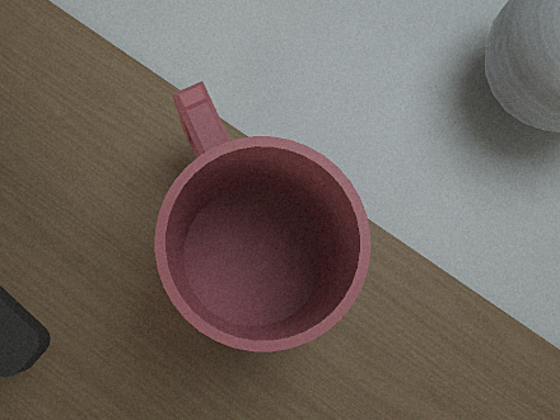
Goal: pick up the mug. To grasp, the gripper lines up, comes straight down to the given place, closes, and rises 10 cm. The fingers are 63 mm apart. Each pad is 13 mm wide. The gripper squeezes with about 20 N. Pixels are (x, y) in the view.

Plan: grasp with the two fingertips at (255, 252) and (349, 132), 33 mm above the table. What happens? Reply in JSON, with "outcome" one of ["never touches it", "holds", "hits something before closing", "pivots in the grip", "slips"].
{"outcome": "holds"}
